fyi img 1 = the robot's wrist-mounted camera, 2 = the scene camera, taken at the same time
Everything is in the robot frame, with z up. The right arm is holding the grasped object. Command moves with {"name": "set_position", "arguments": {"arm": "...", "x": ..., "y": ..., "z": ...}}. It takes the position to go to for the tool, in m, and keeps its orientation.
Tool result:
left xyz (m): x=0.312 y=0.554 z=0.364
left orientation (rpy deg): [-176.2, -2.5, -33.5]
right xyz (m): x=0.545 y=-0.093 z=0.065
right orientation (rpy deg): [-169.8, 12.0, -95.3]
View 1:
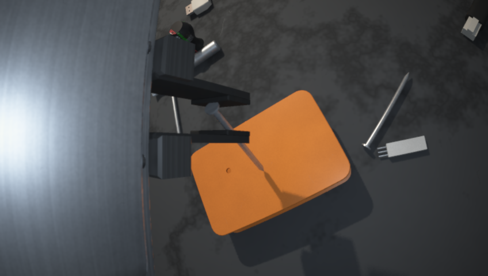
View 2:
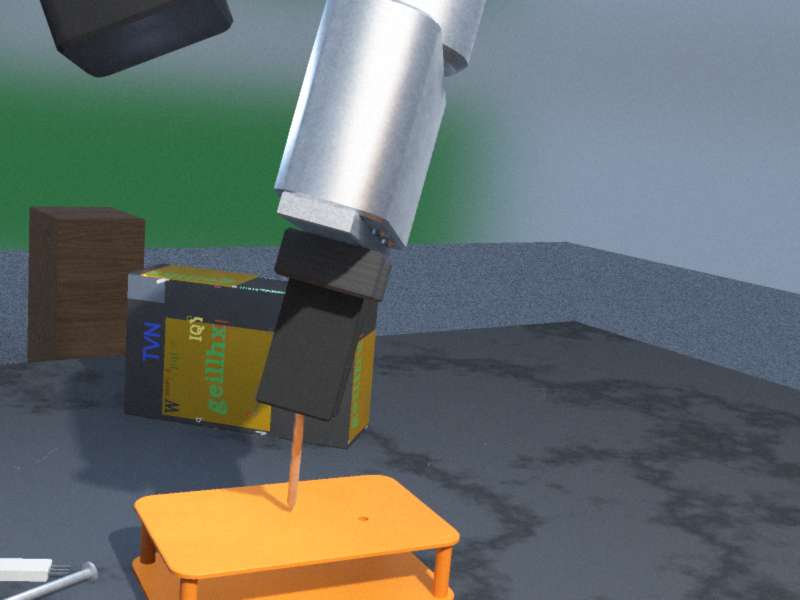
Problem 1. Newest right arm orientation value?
[-169.8, 12.0, -95.3]
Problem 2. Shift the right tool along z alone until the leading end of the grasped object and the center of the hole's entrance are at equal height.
{"name": "set_position", "arguments": {"arm": "right", "x": 0.545, "y": -0.093, "z": 0.065}}
